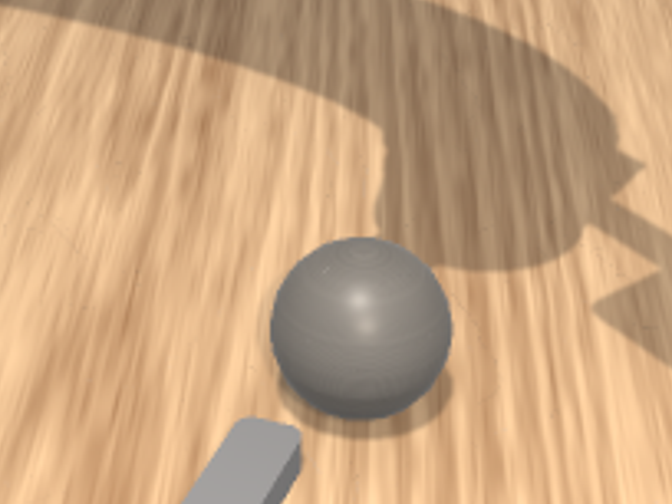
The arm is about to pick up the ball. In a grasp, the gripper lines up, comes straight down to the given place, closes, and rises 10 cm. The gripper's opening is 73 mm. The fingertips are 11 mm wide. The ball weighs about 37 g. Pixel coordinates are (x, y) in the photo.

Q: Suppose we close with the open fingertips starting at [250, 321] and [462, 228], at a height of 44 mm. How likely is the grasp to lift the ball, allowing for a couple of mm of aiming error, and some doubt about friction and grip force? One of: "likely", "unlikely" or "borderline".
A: unlikely
